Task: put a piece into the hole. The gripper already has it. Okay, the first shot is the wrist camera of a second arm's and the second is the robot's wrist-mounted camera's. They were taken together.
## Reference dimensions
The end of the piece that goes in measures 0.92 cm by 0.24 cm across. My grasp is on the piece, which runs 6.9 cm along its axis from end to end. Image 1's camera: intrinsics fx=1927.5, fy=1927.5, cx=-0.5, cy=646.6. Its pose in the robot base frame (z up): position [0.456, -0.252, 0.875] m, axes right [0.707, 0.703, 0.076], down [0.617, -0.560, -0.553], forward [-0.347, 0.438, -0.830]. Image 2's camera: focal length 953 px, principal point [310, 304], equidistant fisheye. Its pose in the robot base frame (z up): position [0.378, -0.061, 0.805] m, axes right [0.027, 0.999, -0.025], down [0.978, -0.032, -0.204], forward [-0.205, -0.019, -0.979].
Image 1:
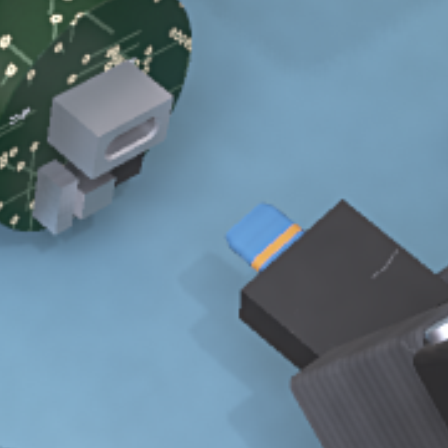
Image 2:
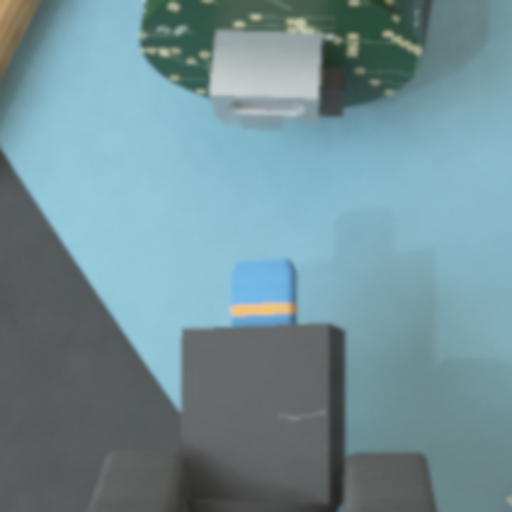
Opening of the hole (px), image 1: [132, 138]
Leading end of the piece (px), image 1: [244, 220]
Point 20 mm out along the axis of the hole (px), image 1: [224, 215]
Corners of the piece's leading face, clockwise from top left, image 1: [225, 233], [262, 200], [262, 208], [225, 240]
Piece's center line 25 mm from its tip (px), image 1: [371, 326]
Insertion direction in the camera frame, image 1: [-0.64, -0.66, 0.38]
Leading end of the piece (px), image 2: [264, 261]
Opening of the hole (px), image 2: [265, 108]
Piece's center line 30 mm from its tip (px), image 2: [263, 484]
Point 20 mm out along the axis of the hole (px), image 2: [255, 243]
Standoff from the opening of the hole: 22.6 mm
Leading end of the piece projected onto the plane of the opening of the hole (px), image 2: [275, 108]
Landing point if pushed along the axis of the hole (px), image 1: [139, 133]

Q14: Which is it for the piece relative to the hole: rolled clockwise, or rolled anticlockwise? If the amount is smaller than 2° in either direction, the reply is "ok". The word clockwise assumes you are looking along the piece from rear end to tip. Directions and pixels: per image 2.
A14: Anticlockwise

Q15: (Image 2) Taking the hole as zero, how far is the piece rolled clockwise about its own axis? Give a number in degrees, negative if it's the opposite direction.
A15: -15.9

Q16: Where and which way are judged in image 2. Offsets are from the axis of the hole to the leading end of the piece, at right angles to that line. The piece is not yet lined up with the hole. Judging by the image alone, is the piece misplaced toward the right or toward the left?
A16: Toward the right

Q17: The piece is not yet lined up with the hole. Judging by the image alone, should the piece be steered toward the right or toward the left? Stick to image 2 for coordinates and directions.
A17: Toward the left

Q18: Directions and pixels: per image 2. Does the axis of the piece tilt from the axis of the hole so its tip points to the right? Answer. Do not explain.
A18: No

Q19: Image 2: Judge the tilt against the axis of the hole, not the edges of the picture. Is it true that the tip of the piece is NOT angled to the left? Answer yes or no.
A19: no

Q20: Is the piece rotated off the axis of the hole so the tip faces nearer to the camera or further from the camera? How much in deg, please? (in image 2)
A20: Nearer, 3.2°

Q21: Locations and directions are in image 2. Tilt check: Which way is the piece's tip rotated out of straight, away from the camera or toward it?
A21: The tip is rotated 3.2° toward the camera.
